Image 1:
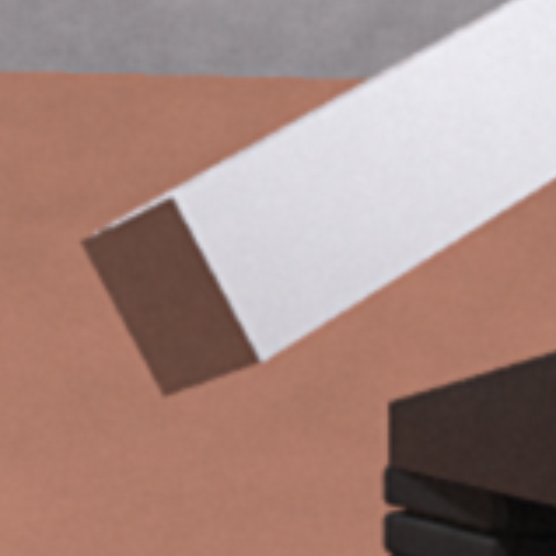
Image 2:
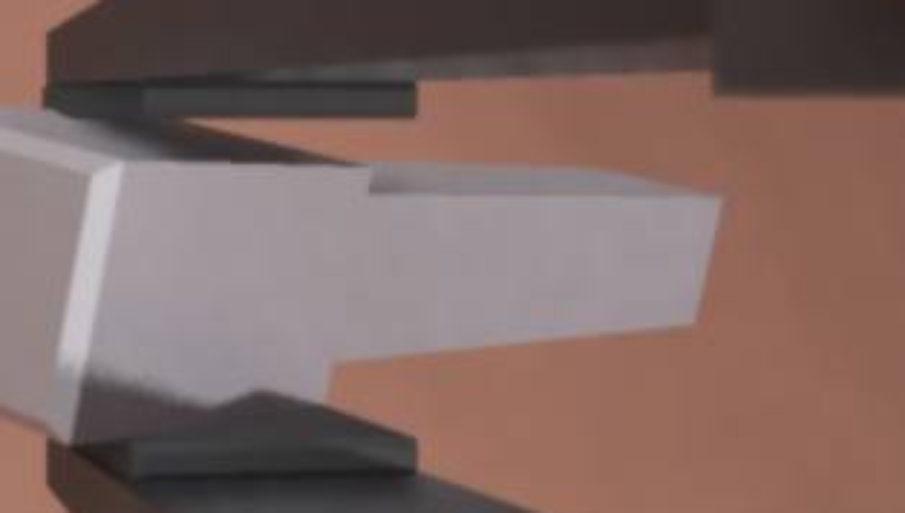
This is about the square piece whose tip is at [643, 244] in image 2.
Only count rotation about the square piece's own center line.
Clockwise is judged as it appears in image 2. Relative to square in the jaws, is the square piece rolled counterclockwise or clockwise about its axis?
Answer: Clockwise

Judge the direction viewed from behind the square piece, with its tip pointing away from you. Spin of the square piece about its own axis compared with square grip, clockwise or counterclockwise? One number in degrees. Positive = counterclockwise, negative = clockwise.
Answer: -11.7

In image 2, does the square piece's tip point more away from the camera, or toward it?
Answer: Away
